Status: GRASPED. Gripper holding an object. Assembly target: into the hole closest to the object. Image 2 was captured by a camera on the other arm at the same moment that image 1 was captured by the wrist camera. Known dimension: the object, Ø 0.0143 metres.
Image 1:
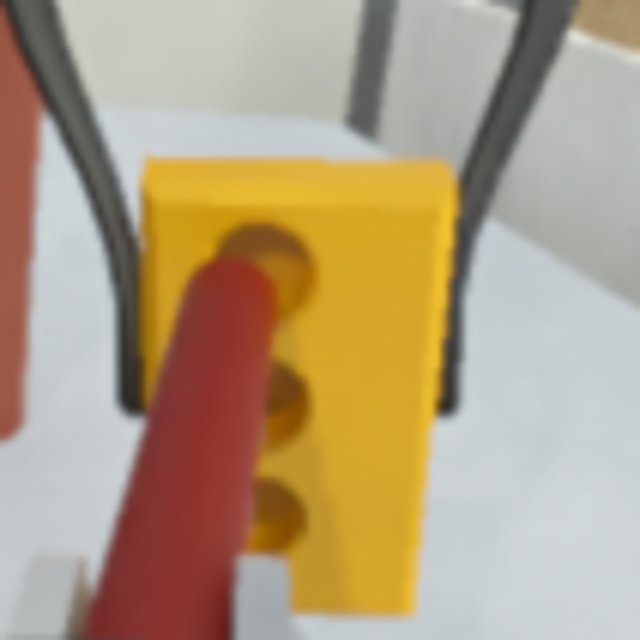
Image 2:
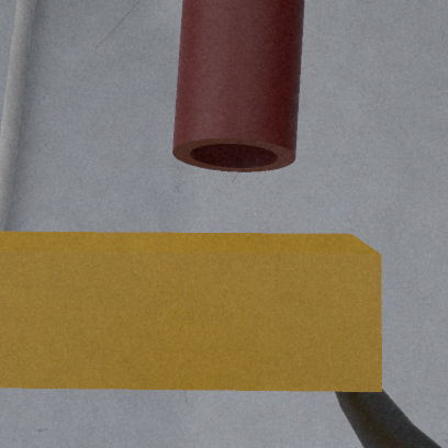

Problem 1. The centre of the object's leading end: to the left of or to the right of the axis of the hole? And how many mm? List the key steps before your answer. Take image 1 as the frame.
Tip at x=230, y=304, hole at x=260, y=278
Gap along the axis ≈ 11.0 mm
Pushed straight in, it lands at x=231, y=277
Its miss has a component of 28.7 px to the left
Scale that way ≈ 6.6 px/mm
Offset = 28.7 / 6.6 = 4.3 mm
Final answer: Left, 4.3 mm

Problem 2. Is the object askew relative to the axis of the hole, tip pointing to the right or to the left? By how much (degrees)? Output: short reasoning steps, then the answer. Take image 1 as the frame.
Tip at x=230, y=304
50 mm back along its center line: x=196, y=461
If it were straight, that would be at x=220, y=462
The difference has a component of 24.3 px to the left
At about 8.69 px/mm, that's 24.3 / 8.69 = 2.8 mm
Its rear end leans asin(2.8 / 50) = 3° that way, so its tip points to the right
Final answer: Right, 3°
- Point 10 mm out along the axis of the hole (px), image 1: x=260, y=302
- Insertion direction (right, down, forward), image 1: [0.02, -0.55, 0.84]
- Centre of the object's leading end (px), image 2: x=233, y=156
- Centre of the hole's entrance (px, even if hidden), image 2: x=195, y=249
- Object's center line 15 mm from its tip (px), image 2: x=241, y=30
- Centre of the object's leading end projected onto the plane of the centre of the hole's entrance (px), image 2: x=233, y=250

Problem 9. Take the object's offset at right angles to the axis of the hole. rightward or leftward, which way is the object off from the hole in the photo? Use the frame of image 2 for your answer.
rightward
